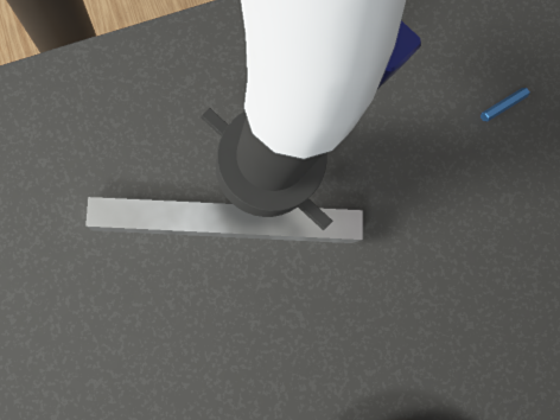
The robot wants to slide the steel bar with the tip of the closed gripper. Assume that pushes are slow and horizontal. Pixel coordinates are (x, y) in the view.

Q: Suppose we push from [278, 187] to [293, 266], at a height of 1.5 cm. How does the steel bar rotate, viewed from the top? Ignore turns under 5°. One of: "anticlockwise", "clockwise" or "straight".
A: clockwise
